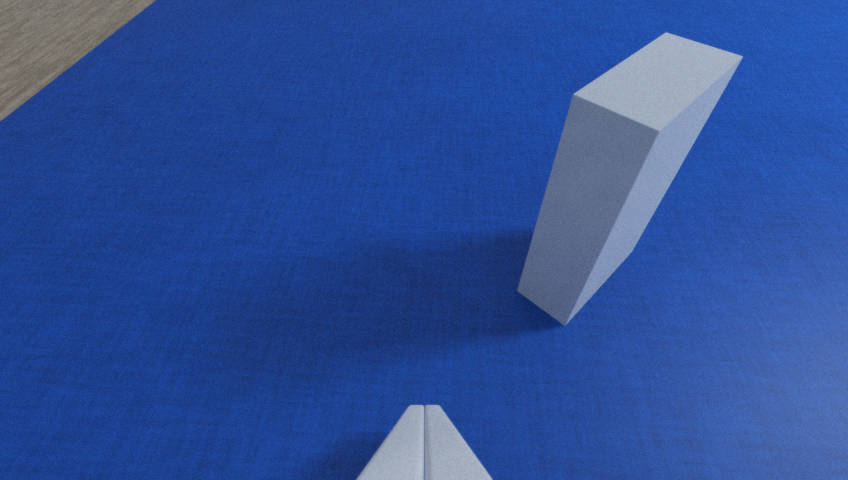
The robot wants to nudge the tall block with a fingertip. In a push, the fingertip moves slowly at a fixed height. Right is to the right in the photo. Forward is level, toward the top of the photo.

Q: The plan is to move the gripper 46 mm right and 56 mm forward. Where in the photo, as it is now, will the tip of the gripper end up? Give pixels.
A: (542, 267)

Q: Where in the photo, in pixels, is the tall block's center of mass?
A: (610, 194)

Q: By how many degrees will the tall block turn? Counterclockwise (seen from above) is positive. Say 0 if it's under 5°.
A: -6
